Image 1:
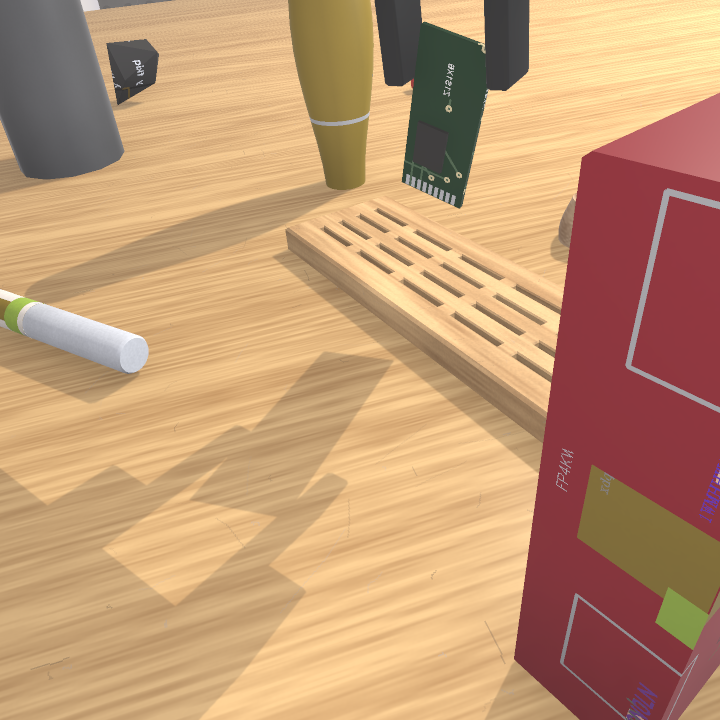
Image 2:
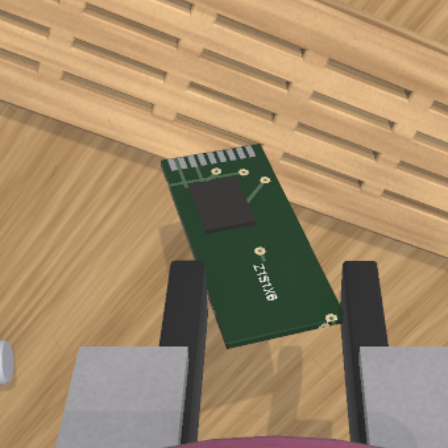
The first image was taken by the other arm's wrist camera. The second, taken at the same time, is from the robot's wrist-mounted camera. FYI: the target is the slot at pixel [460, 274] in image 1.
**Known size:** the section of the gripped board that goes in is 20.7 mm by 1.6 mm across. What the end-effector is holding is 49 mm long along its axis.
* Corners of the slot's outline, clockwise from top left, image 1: (438, 264), (443, 262), (484, 286), (479, 288)
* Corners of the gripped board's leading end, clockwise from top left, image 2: (160, 159), (259, 142), (259, 149), (160, 165)
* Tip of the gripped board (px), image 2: (210, 154)
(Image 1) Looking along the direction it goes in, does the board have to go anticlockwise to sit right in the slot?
No
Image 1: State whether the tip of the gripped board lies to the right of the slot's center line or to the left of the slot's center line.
Left
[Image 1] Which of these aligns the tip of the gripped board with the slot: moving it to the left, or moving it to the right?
Right
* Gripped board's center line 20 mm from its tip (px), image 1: (441, 138)
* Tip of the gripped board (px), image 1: (431, 194)
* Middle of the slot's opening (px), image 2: (246, 70)
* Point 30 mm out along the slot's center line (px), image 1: (462, 188)
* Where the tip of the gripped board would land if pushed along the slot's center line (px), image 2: (213, 95)
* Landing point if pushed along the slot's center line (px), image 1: (432, 277)
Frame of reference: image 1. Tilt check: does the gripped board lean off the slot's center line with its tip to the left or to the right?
Left
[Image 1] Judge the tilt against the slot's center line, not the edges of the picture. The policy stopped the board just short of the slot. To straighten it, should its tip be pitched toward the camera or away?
Its tip should be pitched toward the camera.
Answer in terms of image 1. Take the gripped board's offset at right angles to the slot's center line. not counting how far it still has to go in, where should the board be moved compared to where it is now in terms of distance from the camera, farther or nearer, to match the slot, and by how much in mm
farther, 2 mm
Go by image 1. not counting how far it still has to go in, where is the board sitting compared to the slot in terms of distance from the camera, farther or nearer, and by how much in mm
nearer, 2 mm
